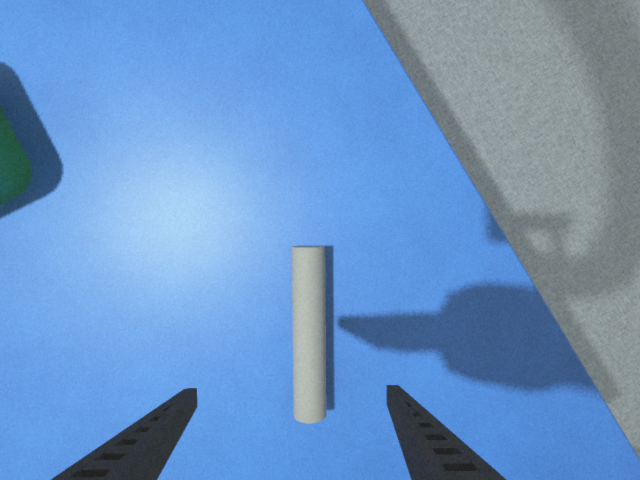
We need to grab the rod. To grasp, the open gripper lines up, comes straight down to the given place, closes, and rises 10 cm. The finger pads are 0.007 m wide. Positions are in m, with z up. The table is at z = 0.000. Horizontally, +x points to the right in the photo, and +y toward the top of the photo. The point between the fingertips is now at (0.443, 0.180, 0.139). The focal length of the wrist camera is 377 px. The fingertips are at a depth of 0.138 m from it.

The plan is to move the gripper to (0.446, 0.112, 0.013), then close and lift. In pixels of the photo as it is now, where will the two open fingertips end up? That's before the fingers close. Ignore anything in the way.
(259, 408) and (356, 407)

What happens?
It's held firmly, and lifts cleanly.
